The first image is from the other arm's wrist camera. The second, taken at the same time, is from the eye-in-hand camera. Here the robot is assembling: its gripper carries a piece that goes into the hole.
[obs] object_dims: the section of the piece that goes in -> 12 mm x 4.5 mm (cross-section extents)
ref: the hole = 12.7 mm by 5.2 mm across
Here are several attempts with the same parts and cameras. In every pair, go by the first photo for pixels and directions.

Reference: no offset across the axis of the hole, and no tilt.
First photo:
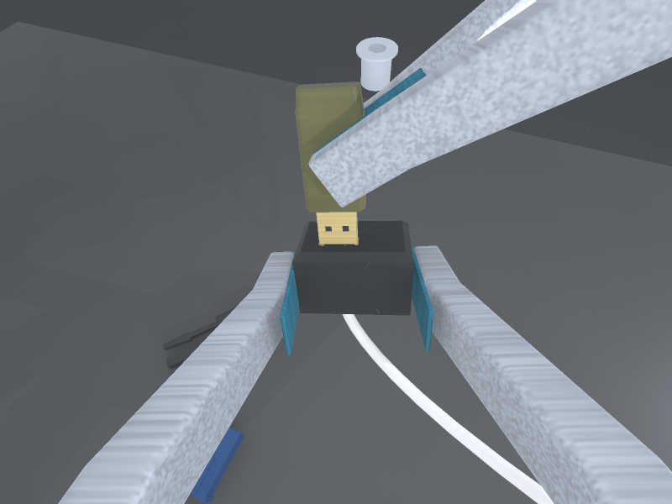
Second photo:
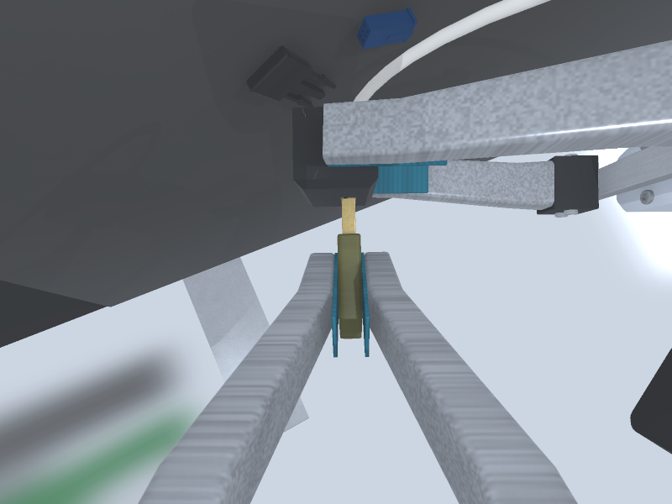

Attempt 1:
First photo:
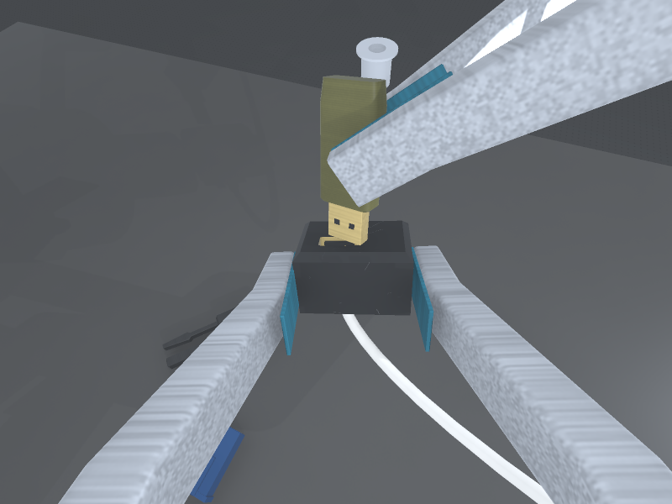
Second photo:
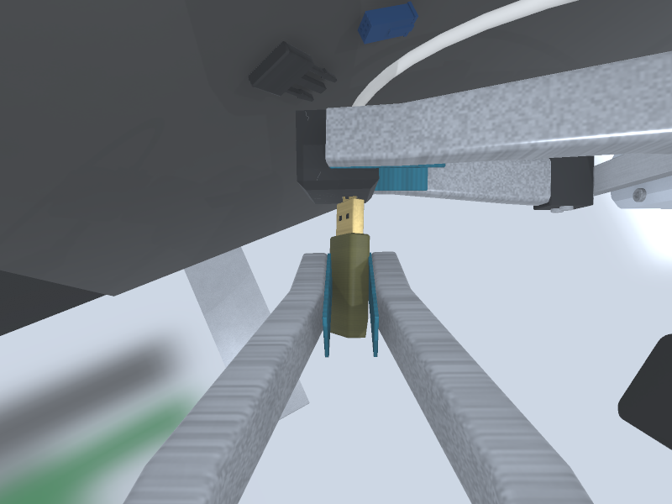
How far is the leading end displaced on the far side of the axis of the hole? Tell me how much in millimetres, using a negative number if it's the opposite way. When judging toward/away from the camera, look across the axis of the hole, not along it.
0
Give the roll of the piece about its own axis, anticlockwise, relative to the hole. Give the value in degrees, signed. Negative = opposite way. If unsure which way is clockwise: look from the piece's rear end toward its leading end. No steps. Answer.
-29
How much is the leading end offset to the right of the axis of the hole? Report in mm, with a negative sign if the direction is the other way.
3

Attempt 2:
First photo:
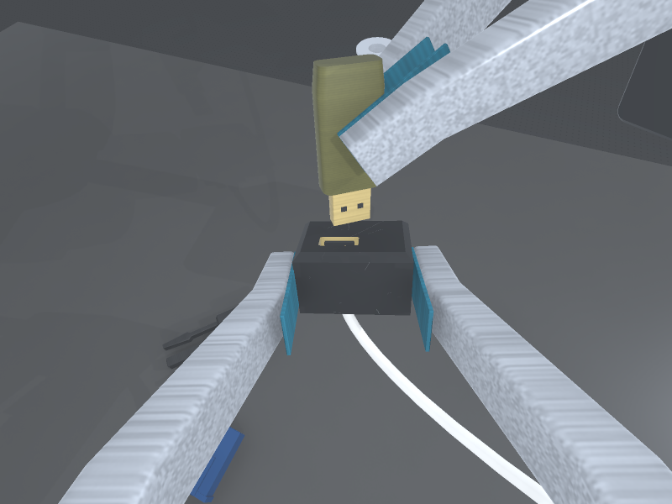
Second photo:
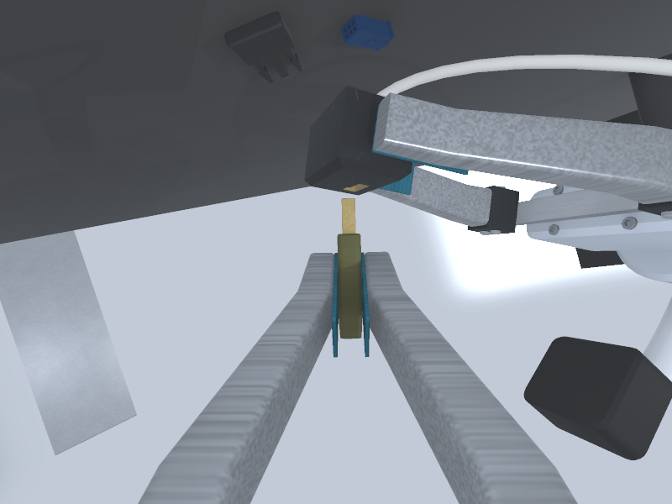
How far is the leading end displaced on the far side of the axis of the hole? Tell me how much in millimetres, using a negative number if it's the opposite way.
3
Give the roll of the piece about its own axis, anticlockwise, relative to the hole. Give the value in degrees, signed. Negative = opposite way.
23
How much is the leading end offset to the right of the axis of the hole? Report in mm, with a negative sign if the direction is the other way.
4

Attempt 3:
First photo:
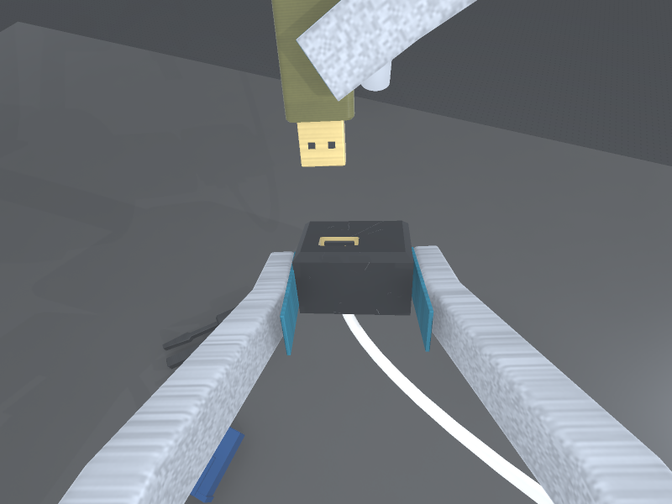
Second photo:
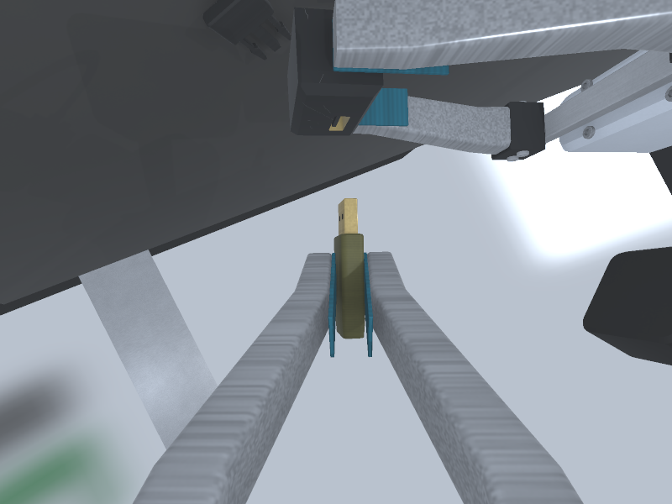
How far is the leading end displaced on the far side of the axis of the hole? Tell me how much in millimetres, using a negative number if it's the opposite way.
-2
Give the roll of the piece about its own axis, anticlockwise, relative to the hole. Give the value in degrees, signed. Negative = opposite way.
1
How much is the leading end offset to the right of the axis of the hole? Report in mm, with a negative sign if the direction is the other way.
-3

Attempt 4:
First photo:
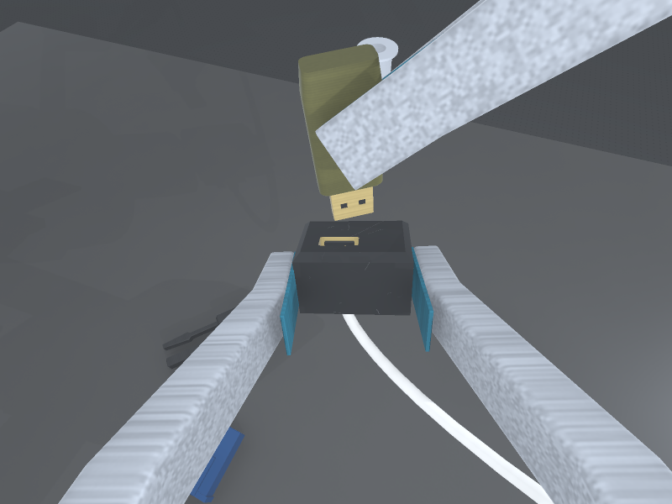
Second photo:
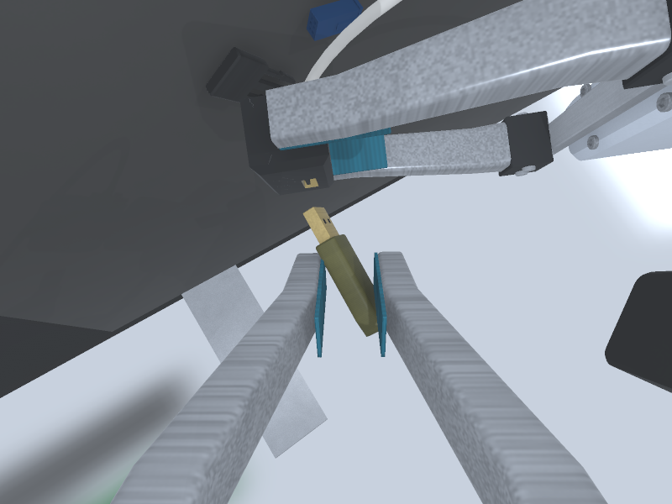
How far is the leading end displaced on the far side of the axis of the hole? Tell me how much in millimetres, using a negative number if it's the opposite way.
-1
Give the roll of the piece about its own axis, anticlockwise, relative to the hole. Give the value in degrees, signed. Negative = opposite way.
15
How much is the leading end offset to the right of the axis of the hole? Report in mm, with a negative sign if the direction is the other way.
5

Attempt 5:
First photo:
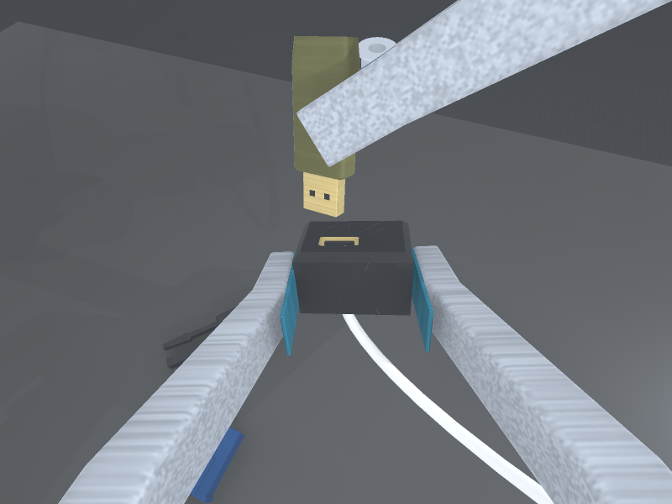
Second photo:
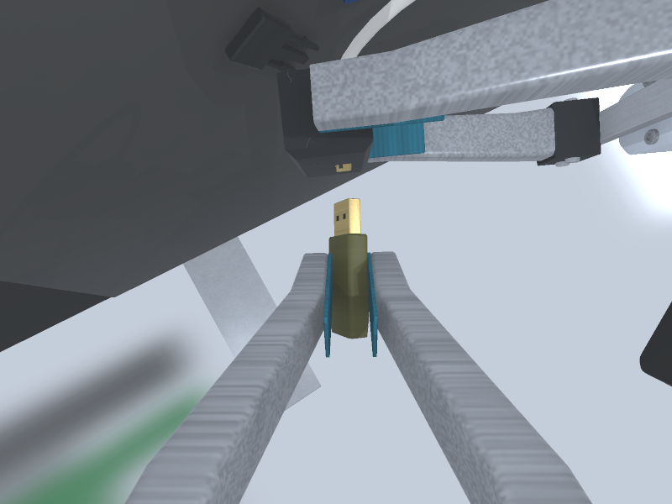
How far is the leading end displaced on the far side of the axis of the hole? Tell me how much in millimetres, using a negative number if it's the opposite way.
1
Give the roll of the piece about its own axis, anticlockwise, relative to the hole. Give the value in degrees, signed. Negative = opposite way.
-27
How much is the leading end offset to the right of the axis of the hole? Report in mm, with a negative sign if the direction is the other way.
-4
